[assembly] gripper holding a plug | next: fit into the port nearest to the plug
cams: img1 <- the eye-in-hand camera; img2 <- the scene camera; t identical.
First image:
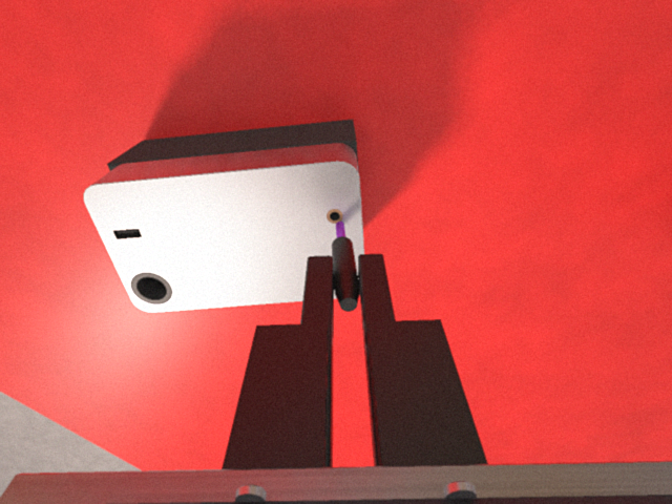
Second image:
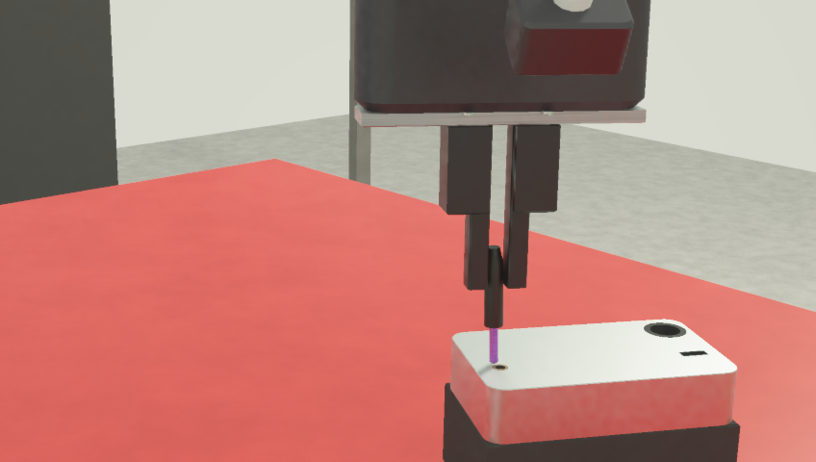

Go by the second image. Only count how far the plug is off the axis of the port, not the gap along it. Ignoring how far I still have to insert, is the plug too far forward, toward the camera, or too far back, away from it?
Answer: It's too far back.
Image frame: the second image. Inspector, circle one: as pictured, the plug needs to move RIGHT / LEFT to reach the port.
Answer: Right
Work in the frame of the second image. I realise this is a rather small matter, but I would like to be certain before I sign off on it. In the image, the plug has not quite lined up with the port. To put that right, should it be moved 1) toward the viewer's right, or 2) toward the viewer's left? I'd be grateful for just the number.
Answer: 1
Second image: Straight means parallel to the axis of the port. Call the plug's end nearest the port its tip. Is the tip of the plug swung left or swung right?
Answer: It's swung right.
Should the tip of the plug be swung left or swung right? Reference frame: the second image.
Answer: It should be swung left.
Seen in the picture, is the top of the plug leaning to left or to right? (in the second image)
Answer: left
